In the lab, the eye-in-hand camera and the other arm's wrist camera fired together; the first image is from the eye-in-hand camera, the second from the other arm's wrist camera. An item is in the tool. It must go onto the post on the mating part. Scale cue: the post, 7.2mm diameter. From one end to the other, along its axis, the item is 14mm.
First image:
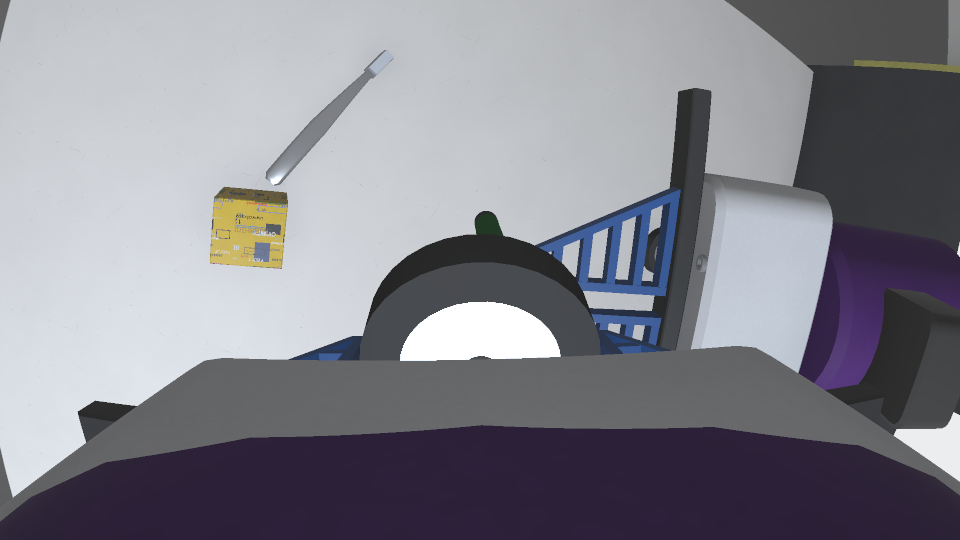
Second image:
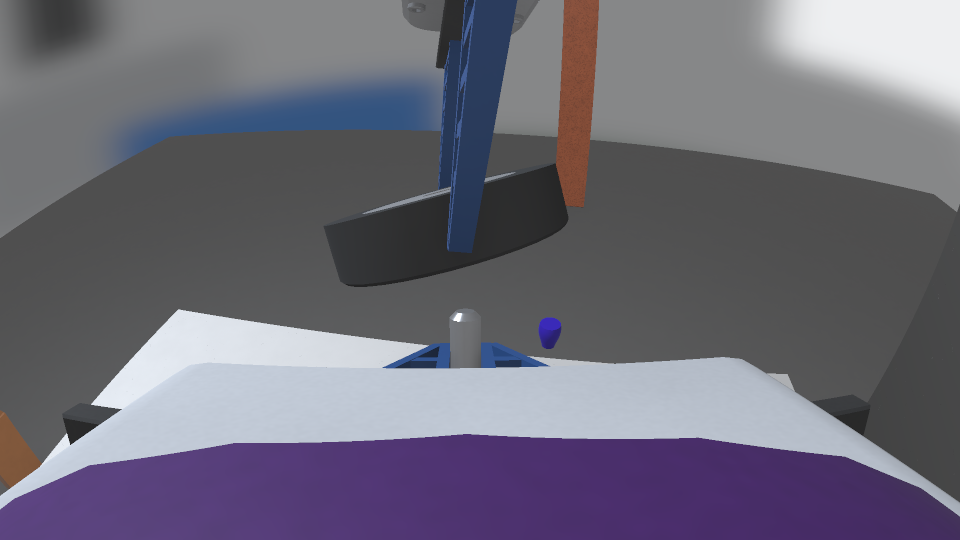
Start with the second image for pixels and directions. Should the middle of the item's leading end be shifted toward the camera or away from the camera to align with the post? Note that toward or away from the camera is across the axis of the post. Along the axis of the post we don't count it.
Toward
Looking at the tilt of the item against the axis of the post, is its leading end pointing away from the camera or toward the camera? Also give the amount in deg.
0°
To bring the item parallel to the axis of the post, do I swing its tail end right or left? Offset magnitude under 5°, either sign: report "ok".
Right
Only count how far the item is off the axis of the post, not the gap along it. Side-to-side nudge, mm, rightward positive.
2.4 mm
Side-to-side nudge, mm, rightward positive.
2.4 mm
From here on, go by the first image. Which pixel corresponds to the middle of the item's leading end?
[479, 333]
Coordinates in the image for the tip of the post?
[508, 307]
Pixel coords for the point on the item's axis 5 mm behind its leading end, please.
[479, 345]
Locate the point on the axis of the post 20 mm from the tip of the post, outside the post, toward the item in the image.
[515, 335]
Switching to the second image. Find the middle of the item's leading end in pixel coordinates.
[454, 248]
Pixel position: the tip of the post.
[465, 311]
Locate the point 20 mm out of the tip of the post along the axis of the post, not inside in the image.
[464, 223]
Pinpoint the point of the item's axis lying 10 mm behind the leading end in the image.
[443, 207]
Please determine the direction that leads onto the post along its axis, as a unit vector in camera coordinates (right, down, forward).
[0.01, 0.98, 0.19]
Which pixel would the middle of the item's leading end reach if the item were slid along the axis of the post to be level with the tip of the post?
[454, 302]
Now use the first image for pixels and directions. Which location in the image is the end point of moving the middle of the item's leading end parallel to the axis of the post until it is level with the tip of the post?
[477, 315]
